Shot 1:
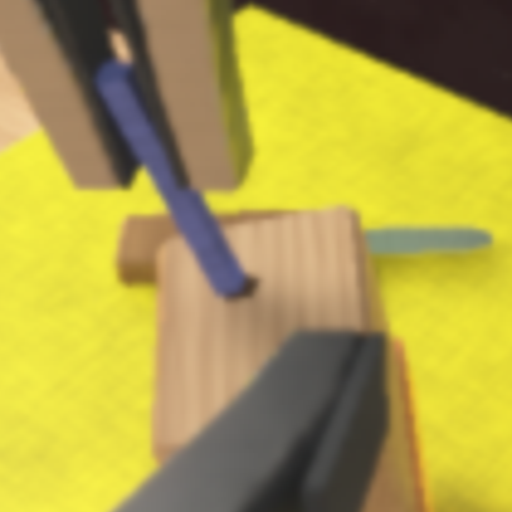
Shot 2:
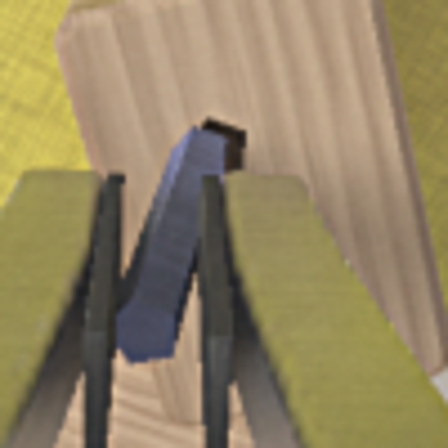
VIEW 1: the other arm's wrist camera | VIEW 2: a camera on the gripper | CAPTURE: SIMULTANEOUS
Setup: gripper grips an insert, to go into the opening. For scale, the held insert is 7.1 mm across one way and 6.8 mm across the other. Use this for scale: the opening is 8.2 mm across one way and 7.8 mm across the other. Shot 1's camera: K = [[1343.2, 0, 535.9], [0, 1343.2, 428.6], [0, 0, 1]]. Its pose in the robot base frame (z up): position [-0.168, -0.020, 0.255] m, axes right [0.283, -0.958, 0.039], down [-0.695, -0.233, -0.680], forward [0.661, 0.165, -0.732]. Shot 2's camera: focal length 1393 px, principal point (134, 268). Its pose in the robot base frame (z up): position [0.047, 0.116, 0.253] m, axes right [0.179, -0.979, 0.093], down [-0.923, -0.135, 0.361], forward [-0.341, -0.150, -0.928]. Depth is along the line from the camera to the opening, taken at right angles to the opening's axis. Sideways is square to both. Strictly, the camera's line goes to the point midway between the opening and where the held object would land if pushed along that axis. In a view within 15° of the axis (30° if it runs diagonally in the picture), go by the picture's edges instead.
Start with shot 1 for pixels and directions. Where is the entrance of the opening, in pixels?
(240, 286)
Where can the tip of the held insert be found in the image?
(228, 283)
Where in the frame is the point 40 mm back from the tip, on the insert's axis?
(134, 113)
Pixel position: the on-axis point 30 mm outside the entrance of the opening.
(192, 158)
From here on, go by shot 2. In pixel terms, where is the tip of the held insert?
(201, 152)
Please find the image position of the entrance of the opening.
(217, 148)
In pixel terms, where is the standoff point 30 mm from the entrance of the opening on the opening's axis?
(217, 238)
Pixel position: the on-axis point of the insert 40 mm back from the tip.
(155, 294)
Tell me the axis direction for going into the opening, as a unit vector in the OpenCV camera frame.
[0.05, -0.40, 0.92]
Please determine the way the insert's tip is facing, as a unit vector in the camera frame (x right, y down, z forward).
[0.16, -0.43, 0.89]
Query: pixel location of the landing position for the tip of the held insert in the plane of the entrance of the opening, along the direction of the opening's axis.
(201, 150)
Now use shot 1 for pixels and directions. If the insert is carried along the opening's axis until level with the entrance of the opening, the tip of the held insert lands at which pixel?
(229, 287)
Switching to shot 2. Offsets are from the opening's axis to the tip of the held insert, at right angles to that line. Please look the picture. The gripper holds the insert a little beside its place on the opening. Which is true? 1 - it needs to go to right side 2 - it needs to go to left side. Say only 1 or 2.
1
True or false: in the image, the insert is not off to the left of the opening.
False
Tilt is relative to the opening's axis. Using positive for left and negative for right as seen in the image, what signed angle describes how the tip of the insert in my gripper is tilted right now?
-6°
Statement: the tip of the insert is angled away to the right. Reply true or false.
true
